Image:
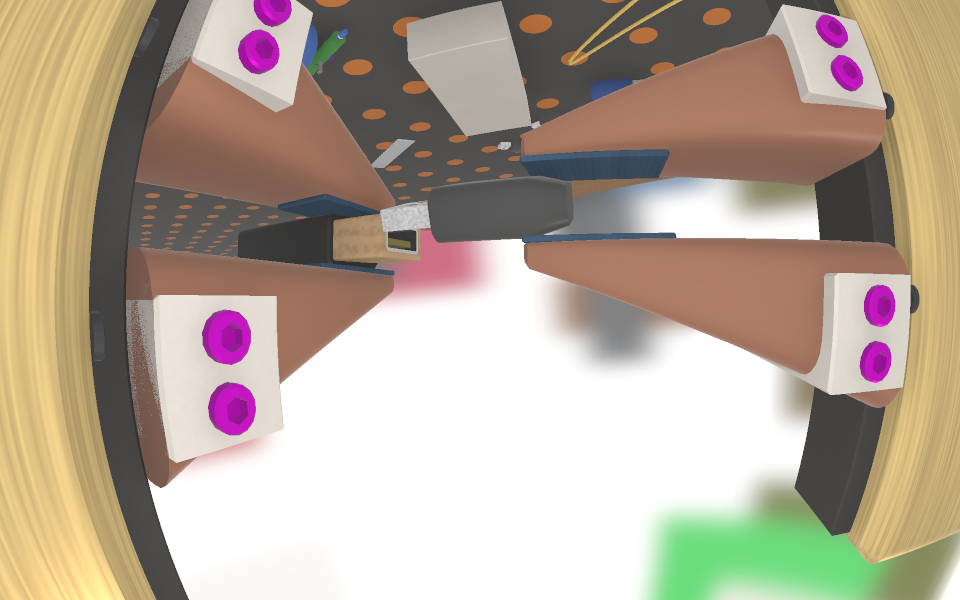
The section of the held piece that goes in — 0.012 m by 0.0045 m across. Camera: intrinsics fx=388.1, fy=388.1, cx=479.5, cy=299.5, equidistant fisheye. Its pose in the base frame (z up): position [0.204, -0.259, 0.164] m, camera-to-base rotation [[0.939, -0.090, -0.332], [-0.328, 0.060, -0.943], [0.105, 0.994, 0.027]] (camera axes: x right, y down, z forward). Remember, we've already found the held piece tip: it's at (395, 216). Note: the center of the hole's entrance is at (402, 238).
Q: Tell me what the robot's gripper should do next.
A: Twist the held piece 17 degrees clockwise, as seen from its tail end. Move the held piece 4.8 mm toward the bottom of the picture and 2.5 mm to the far side. Then push it straight in.

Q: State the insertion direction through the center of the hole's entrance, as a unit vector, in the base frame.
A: [-1.00, 0.00, -0.09]

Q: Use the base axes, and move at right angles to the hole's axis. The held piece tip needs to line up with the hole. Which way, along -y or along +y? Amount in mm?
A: 3.2 mm -y

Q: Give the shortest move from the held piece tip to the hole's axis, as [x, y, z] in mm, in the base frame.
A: [-0.4, -3.2, 4.4]

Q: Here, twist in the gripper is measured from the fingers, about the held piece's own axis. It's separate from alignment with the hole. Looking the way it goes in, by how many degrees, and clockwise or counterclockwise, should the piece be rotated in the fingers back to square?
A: It should be rotated 17° clockwise back to square.

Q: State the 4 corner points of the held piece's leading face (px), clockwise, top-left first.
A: (378, 210), (407, 203), (410, 222), (382, 232)

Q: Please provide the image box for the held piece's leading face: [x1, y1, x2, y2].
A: [378, 203, 410, 232]

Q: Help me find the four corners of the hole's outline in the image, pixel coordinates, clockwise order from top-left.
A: (387, 224), (416, 231), (416, 251), (387, 247)

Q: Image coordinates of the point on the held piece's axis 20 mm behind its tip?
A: (485, 208)

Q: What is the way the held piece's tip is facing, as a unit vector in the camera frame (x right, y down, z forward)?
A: [-0.94, 0.00, 0.33]

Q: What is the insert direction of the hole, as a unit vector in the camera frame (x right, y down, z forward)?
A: [-0.94, 0.00, 0.33]

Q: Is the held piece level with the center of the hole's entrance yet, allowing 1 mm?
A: Yes

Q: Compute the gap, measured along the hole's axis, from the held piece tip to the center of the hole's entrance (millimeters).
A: 0.1

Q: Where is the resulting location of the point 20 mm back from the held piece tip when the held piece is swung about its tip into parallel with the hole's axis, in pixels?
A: (485, 208)

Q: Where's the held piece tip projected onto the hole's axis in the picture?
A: (403, 238)
